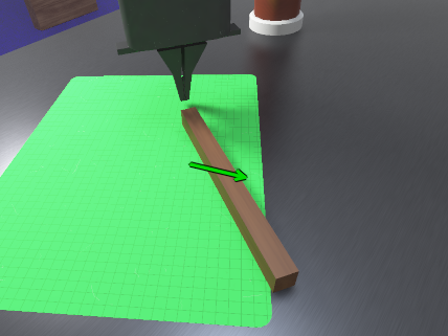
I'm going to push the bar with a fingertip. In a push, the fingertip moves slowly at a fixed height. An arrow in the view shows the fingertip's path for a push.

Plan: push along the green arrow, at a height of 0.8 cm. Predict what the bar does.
It slides, and turns clockwise by about 15° (seen from above).
